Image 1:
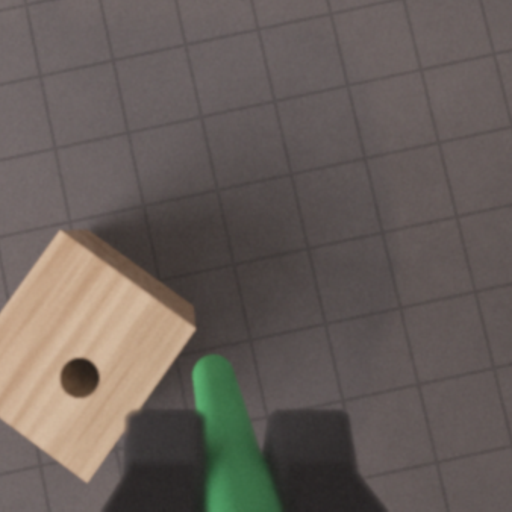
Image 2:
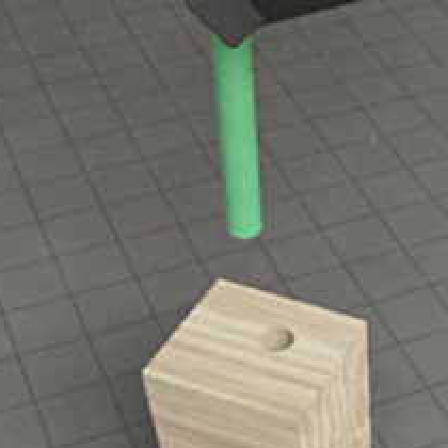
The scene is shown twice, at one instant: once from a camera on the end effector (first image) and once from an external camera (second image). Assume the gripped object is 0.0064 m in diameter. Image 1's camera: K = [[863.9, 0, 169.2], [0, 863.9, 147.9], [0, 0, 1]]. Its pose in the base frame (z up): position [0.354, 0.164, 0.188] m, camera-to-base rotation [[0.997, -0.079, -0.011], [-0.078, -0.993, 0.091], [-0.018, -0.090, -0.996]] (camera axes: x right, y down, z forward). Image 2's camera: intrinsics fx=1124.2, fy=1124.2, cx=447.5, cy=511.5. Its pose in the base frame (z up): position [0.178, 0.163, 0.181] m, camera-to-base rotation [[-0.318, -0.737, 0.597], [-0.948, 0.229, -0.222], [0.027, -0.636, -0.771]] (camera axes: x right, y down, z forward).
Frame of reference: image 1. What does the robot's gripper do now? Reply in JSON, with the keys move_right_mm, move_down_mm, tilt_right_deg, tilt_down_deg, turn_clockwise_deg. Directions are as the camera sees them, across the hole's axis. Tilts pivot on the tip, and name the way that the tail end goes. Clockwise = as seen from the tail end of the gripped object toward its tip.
{"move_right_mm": -22.1, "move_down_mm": 2.0, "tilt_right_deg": -1, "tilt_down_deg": -3, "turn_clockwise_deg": 0}
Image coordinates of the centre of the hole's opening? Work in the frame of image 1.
(79, 377)
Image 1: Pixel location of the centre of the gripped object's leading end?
(213, 375)
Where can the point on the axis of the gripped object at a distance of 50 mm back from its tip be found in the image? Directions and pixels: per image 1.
(239, 490)
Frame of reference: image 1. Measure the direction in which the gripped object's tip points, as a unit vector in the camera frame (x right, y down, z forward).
[0.00, 0.04, 1.00]
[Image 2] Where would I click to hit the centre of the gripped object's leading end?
(243, 227)
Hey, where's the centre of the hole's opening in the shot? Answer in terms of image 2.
(276, 339)
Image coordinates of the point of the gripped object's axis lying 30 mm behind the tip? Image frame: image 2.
(233, 77)
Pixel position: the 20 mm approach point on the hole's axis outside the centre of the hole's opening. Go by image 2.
(265, 250)
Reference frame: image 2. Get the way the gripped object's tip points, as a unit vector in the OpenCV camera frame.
[-0.08, 0.66, 0.75]
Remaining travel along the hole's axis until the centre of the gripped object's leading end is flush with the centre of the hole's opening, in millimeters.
9.2 mm
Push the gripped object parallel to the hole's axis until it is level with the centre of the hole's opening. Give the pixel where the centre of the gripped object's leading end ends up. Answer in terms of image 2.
(249, 266)
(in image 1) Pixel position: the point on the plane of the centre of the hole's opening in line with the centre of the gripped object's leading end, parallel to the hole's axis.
(211, 365)
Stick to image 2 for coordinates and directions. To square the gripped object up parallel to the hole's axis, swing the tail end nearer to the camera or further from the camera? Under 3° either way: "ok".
ok
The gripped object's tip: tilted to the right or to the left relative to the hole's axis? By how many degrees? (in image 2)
Left, 3°
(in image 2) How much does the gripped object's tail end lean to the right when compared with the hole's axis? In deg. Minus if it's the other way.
3
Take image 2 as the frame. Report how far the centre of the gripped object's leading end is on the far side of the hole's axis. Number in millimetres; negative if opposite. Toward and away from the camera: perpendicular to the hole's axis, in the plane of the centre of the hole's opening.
21.9
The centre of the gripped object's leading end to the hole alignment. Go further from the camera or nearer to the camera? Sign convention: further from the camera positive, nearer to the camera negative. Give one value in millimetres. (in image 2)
-21.9
